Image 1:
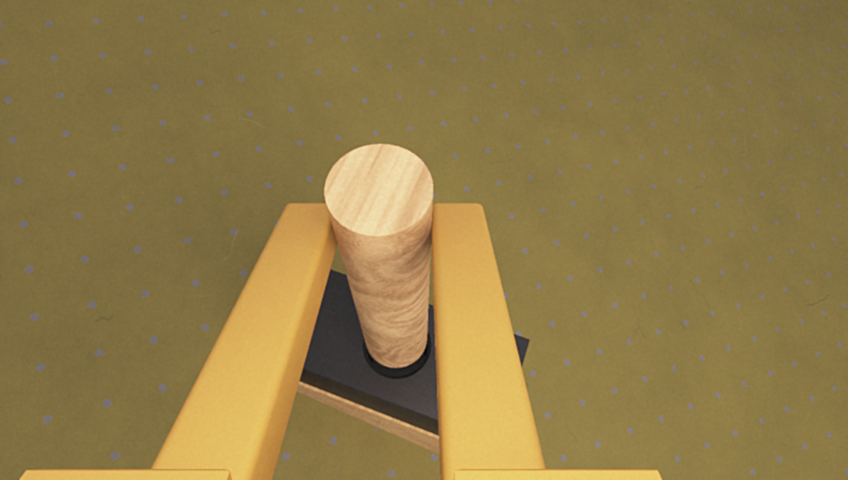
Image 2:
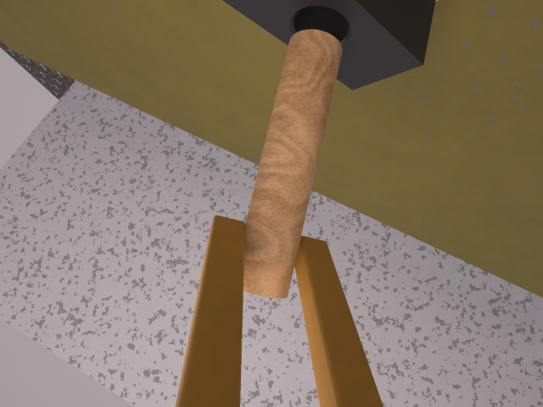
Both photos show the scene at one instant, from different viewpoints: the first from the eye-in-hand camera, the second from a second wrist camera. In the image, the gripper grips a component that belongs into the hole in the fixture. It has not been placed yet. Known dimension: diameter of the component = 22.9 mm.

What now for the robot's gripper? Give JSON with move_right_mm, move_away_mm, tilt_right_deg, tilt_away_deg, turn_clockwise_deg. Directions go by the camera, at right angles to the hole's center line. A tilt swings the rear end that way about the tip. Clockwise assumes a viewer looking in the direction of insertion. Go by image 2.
{"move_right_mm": 0.1, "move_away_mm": -0.3, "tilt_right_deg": 0, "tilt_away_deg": 0, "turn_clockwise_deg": 0}
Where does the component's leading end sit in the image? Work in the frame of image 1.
(396, 337)
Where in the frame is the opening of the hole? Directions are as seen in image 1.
(397, 344)
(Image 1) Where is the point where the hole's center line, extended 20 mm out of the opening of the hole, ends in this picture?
(395, 327)
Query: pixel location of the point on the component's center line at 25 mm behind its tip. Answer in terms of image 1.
(393, 314)
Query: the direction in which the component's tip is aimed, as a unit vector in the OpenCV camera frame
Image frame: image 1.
[0.00, 0.47, 0.89]
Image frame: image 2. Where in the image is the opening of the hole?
(319, 30)
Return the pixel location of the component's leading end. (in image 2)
(315, 48)
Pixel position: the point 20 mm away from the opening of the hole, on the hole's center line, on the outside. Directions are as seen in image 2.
(309, 73)
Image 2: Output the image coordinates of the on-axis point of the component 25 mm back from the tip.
(302, 103)
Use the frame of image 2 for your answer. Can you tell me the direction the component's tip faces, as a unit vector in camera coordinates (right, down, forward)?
[0.23, -0.97, 0.10]
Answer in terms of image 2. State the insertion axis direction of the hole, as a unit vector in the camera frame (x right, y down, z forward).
[0.23, -0.97, 0.10]
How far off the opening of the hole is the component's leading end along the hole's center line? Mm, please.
8 mm
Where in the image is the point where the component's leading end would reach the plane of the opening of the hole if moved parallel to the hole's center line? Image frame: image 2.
(319, 30)
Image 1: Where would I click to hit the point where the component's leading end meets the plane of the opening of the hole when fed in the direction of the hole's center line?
(397, 343)
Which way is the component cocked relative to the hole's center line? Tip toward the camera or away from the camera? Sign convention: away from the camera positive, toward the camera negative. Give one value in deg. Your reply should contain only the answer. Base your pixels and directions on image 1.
0
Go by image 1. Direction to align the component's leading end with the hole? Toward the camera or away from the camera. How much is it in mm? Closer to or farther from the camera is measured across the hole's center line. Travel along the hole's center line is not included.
0 mm
